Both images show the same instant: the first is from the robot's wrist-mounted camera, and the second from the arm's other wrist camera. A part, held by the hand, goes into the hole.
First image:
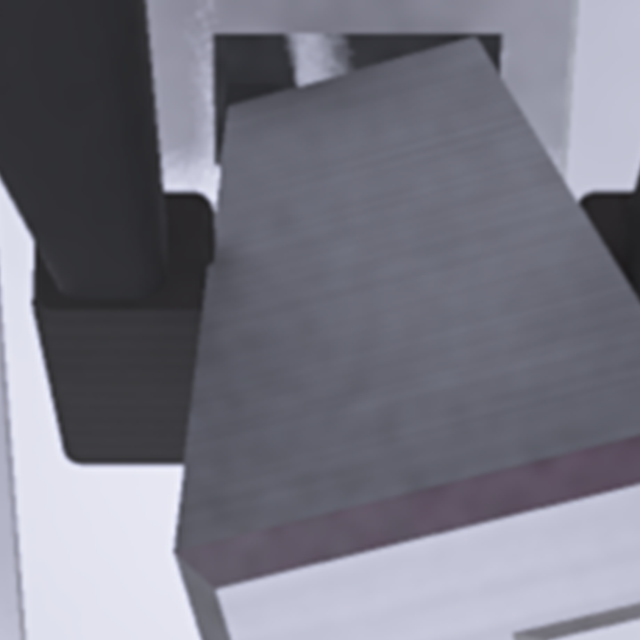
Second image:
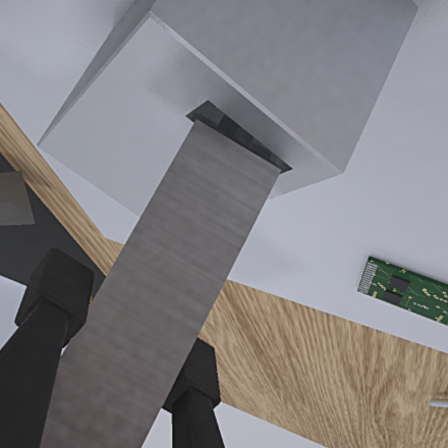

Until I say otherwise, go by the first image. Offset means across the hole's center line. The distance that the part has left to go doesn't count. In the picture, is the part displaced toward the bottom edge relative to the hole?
Yes
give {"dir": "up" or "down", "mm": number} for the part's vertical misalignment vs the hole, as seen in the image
{"dir": "down", "mm": 0.8}
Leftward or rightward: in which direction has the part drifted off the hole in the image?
Rightward
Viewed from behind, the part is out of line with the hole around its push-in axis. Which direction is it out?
Counterclockwise
